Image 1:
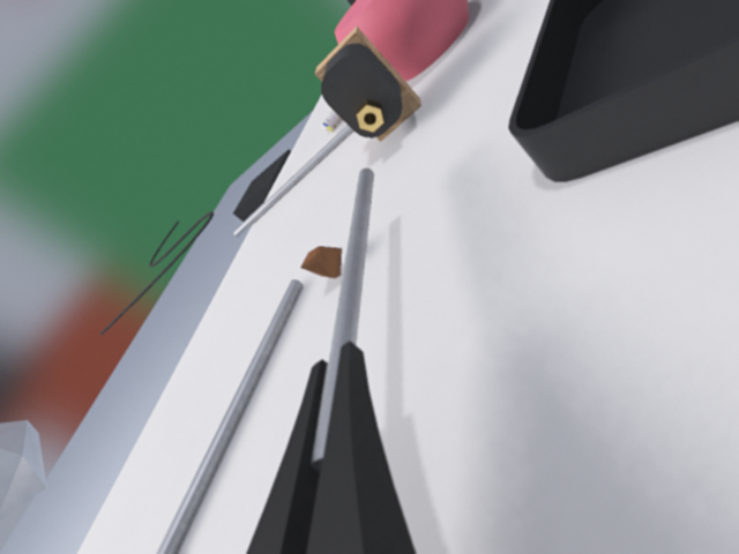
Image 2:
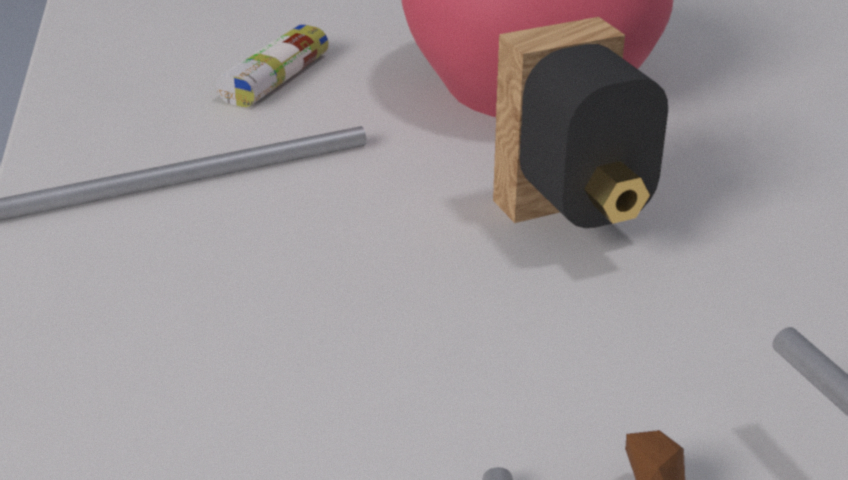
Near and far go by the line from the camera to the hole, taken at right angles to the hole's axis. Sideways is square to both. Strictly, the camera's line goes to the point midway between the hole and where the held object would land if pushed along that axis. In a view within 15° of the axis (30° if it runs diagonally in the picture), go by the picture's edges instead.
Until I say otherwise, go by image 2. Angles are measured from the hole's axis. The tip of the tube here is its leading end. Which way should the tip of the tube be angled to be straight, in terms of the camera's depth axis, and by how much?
Toward the camera, 2°
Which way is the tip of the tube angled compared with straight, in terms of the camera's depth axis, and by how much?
Away from the camera, 2°
